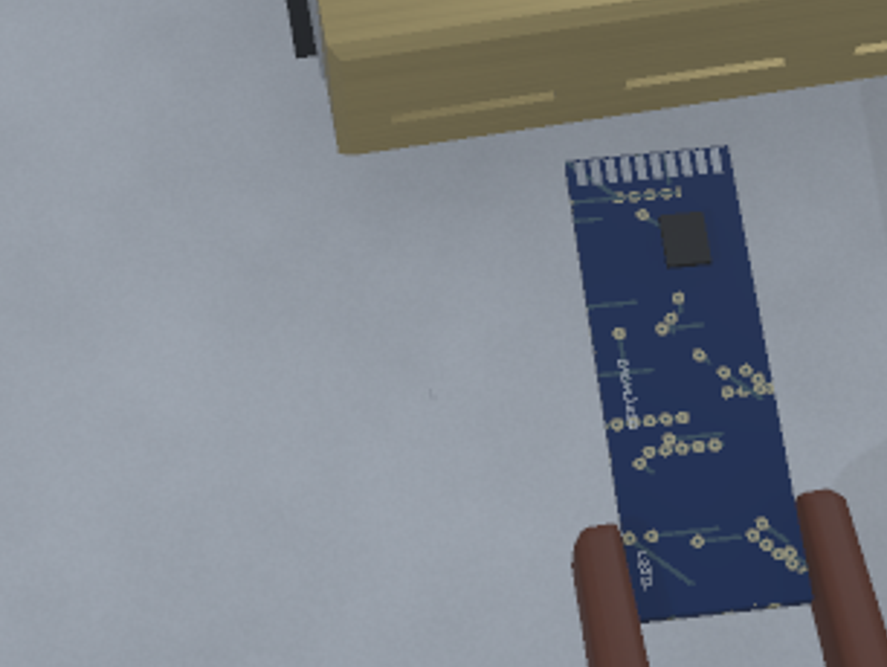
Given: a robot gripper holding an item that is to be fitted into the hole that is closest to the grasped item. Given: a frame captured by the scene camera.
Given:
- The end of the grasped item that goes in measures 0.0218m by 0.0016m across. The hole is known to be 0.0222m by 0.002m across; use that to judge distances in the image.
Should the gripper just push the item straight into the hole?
Not yet. Swing the item's tail end 3 deg to the right, pivoting on its tip. Shift the item 10.4 mm to the right and 2.6 mm further from the camera. Then slide it straight in.

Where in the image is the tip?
[646, 155]

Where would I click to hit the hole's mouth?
[706, 72]

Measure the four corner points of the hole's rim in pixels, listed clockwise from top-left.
[625, 80], [786, 56], [785, 64], [625, 88]

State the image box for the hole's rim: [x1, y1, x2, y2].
[625, 56, 786, 88]

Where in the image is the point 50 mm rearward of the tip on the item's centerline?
[706, 506]

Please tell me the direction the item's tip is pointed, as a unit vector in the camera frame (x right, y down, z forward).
[-0.13, -0.91, 0.39]

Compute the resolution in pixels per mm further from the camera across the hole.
3.9

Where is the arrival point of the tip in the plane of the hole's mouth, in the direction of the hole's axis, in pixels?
[628, 82]

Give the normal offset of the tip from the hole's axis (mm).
10.7 mm
